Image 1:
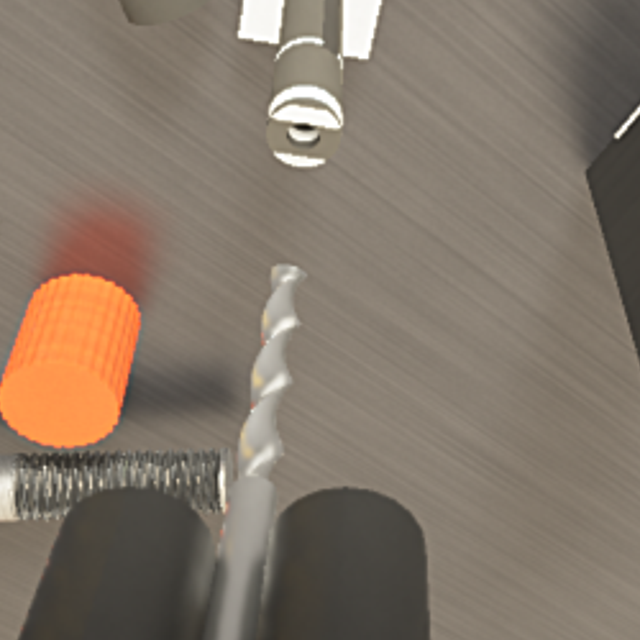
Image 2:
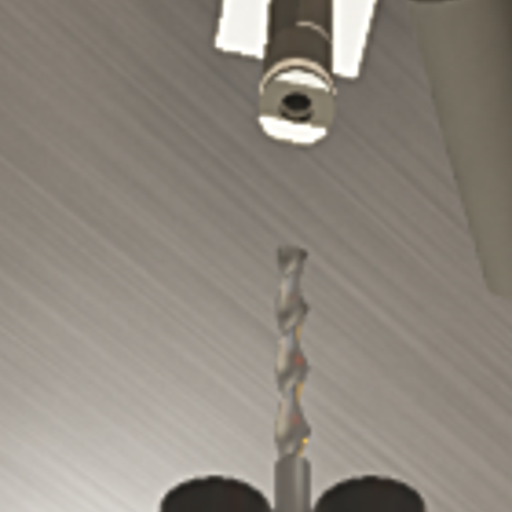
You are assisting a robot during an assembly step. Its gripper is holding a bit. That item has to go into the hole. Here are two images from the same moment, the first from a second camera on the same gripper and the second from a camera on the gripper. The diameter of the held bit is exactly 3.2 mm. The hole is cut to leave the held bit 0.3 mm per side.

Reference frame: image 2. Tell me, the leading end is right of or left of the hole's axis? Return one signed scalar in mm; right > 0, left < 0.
0

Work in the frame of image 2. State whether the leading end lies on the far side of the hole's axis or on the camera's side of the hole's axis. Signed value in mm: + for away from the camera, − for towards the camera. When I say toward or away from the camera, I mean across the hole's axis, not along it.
+3

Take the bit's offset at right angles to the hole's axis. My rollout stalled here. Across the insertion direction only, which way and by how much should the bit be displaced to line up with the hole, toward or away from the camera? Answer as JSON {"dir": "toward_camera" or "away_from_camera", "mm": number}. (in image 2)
{"dir": "toward_camera", "mm": 3}

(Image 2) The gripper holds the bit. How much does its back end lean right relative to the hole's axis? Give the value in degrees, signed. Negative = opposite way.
+1

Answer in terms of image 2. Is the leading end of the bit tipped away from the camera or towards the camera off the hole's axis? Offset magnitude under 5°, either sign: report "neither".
towards

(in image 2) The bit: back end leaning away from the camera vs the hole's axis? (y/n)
yes

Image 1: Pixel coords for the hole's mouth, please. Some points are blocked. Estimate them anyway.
(303, 135)

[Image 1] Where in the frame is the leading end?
(289, 272)

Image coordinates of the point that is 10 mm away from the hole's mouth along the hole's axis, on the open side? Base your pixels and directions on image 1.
(299, 190)

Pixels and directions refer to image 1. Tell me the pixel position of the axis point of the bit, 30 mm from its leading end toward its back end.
(251, 510)

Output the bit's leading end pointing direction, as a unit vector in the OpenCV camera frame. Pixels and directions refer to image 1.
[0.02, -0.38, 0.92]

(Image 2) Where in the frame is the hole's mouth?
(296, 108)

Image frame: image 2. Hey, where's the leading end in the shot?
(292, 252)

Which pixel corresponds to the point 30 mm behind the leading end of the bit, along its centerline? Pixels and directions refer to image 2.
(292, 479)

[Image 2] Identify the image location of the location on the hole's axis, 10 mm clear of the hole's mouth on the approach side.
(295, 147)

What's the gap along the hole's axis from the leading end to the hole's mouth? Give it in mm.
27 mm

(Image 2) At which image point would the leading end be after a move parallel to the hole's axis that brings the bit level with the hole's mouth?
(297, 136)

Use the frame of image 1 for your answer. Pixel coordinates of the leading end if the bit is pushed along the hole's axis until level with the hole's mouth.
(301, 111)
